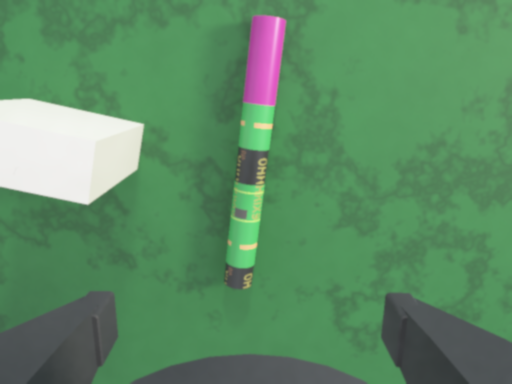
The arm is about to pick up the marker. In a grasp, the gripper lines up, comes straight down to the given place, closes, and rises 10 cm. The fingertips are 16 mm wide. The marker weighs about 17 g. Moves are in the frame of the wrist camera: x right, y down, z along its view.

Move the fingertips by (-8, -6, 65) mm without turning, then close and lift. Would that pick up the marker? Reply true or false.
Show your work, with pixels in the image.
Open fingertips: (145, 263) and (327, 264)
Their height above the table: 23 mm
Way in: clear.
Between the pads: nothing. They close 7 mm short of it.
Answer: false
